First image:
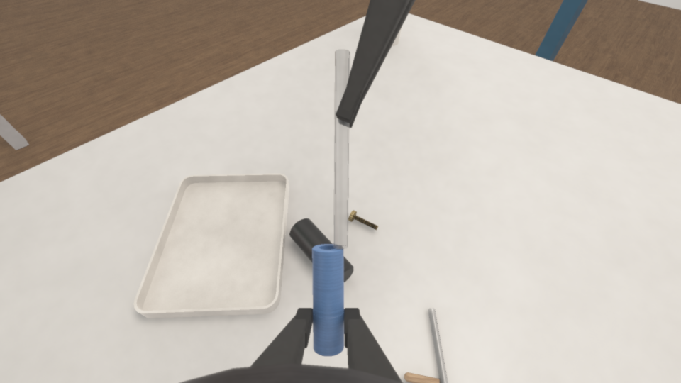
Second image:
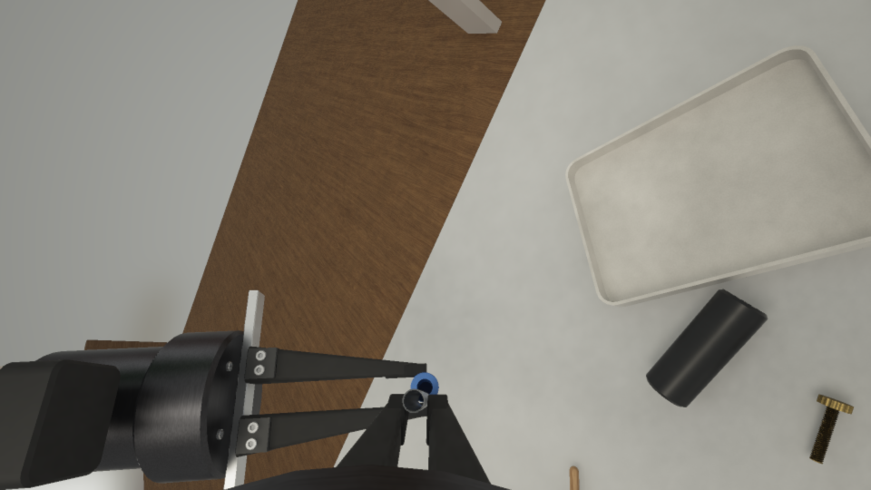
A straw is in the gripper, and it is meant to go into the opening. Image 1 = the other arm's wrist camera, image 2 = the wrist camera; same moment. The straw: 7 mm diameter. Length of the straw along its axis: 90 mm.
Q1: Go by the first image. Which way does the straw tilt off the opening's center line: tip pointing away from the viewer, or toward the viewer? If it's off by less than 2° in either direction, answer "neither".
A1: neither

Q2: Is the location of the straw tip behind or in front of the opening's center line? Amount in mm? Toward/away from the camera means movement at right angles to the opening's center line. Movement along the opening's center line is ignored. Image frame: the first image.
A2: 0.6 mm in front
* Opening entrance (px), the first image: [328, 247]
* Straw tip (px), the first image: [340, 247]
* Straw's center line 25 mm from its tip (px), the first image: [341, 195]
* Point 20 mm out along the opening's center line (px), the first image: [327, 205]
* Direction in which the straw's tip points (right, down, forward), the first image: [-0.01, 1.00, 0.08]
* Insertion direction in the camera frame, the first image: [0.00, 1.00, 0.06]
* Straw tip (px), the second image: [424, 399]
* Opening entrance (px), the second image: [424, 387]
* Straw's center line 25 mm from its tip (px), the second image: [422, 399]
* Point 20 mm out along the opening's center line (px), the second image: [423, 385]
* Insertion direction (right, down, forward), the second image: [0.00, 0.38, 0.93]
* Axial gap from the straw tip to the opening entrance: 0.2 mm
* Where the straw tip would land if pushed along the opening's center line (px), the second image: [424, 399]
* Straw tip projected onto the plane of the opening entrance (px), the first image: [340, 247]
